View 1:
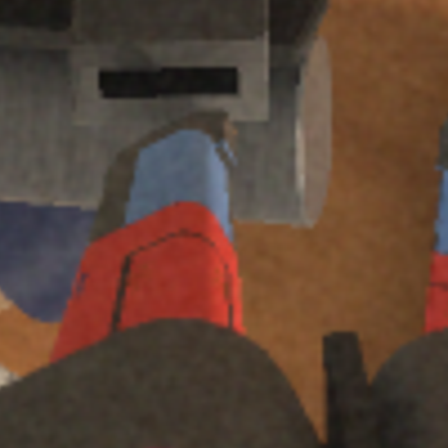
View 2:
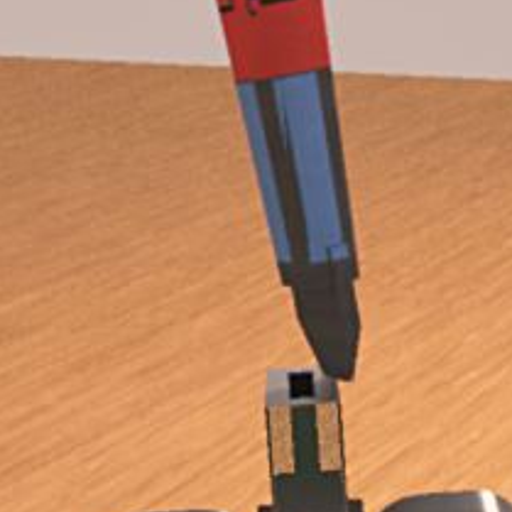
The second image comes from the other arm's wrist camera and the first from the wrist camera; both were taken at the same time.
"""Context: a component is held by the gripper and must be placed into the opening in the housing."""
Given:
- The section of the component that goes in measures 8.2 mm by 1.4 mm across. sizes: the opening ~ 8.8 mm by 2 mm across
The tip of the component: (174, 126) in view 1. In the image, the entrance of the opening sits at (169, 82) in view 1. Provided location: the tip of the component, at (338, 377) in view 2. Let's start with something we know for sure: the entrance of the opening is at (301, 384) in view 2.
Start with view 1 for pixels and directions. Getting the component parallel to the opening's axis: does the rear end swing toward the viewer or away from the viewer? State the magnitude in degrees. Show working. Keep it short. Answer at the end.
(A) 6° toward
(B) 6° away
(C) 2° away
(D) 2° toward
Tip at (174, 126)
30 mm back along its center line: (153, 308)
If it were straight, that would be at (158, 365)
The difference has a component of 54.9 px toward the viewer
At about 16.72 px/mm, that's 54.9 / 16.72 = 3.3 mm
Its rear end leans asin(3.3 / 30) = 6° that way, so its tip points away from the viewer
Final answer: B
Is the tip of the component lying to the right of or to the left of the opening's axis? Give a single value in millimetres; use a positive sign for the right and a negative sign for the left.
0.5
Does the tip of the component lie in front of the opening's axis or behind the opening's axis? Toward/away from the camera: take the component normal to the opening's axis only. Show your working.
View 1: tip at (174, 126), opening at (169, 82)
View 2: tip at (338, 377), opening at (301, 384)
Let g be the gap along the axis, d the offset away from view 1's camera, and s the offset to the right in view 1
s ≈ 0.5 mm
In view 1 it looks 2.7 mm out along the axis: 0.41 g + 0.91 d = 2.7
In view 2 it looks 0.3 mm out along the axis: 0.97 g - 0.03 d + 0.23 s = 0.3
Solving: g = 0.3 mm, d = 2.8 mm
Final answer: behind
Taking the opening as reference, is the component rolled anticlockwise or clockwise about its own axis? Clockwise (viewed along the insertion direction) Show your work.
Across its tip, its midline runs from (147, 139) to (201, 113)
Matched to the opening, that would run from (144, 127) to (204, 125)
So it's rolled about 25° anticlockwise
Final answer: anticlockwise
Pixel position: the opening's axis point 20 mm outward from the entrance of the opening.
(158, 228)
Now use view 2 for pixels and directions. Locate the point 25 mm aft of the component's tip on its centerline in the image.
(279, 58)
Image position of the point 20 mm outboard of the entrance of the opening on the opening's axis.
(282, 126)
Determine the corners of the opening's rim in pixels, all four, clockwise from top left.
(288, 372), (312, 370), (315, 397), (289, 399)
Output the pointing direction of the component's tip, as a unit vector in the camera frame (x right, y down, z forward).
[0.18, 0.97, 0.16]
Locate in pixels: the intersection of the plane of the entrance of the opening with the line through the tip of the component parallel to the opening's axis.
(338, 381)
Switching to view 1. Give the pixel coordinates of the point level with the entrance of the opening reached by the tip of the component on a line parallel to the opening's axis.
(174, 124)
